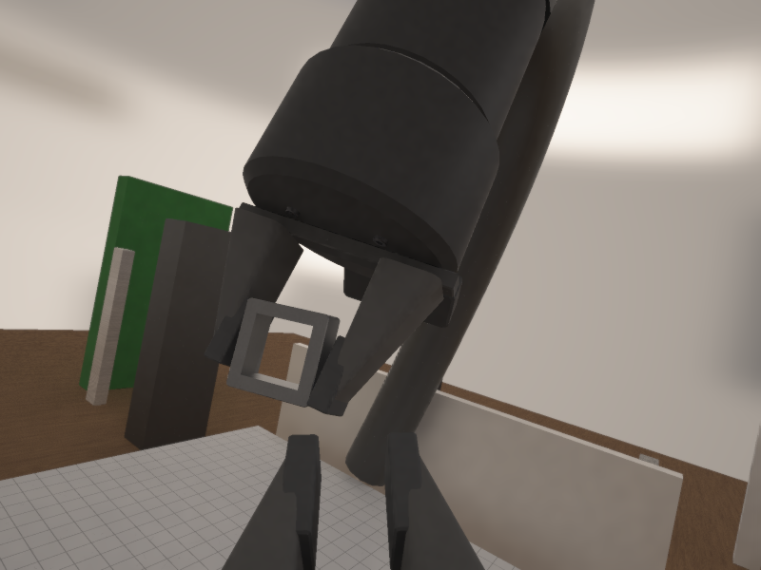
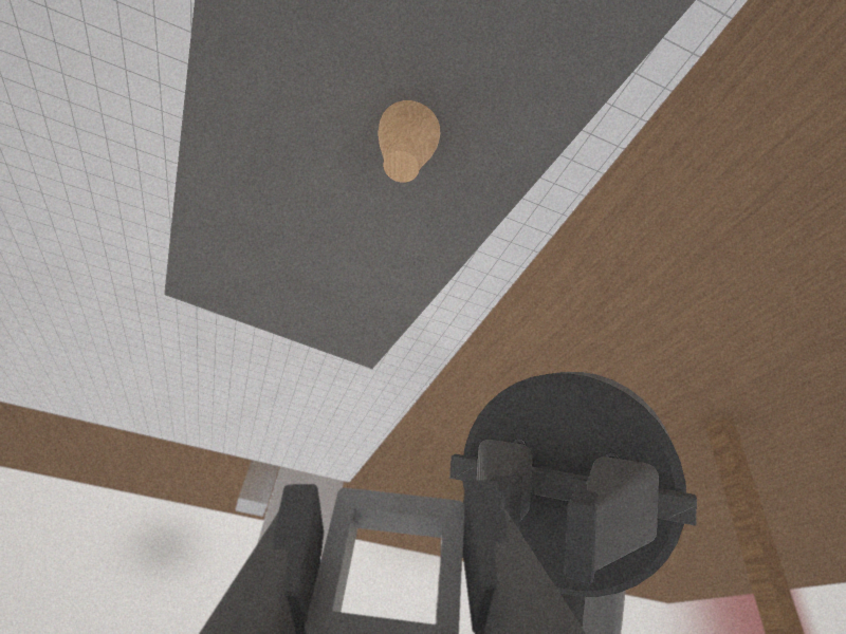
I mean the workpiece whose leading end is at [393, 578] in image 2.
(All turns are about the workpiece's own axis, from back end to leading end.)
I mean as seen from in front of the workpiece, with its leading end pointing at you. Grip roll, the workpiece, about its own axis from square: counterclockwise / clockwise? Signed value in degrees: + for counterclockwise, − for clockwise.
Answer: 9
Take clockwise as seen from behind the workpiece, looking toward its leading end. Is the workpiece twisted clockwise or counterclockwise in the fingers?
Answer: clockwise
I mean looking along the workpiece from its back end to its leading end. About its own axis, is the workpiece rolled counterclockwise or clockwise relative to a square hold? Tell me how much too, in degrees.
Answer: 9° clockwise
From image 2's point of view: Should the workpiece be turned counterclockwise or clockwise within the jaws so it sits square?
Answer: counterclockwise
